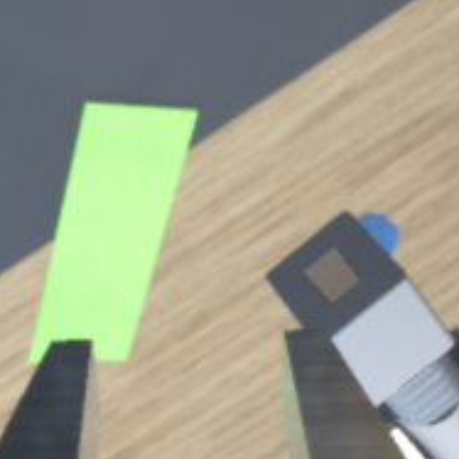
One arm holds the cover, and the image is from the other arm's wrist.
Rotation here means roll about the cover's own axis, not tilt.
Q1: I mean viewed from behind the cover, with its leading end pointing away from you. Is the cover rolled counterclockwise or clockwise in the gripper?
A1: clockwise
